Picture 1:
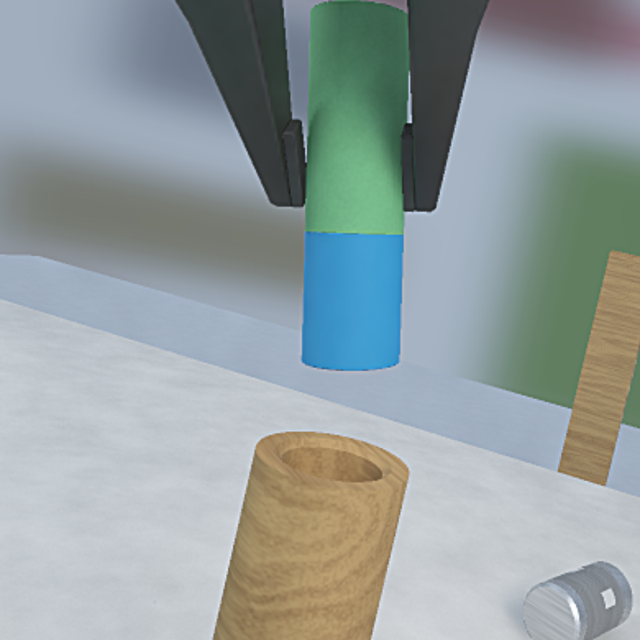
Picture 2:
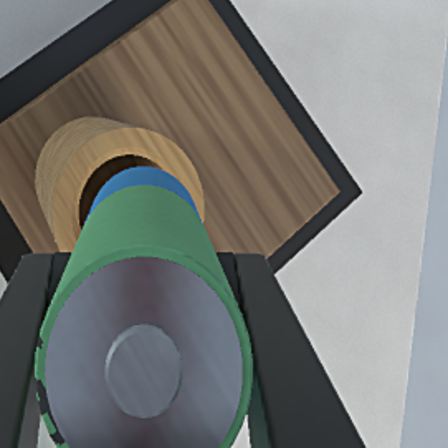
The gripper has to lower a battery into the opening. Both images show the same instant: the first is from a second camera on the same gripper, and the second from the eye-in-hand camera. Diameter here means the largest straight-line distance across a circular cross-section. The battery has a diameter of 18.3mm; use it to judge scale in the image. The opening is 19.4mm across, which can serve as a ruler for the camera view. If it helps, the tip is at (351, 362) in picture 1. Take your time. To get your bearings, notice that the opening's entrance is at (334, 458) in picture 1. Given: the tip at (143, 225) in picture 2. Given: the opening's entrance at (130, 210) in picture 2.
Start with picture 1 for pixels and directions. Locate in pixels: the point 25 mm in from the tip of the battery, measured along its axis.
(354, 230)
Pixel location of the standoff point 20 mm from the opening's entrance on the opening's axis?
(357, 356)
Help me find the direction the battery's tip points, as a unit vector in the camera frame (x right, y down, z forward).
[-0.04, 1.00, 0.05]
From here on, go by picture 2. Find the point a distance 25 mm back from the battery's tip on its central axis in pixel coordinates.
(143, 259)
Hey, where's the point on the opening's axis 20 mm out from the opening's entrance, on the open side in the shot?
(151, 228)
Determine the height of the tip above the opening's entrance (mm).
19
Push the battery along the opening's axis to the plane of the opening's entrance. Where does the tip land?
(125, 208)
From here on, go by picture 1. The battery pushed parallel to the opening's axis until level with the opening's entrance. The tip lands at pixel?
(329, 456)
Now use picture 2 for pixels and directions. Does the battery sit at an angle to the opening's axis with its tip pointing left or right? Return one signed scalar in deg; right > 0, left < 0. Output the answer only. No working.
11
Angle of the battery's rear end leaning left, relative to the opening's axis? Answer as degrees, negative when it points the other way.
11
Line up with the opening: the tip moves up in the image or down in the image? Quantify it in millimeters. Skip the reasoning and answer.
0 mm
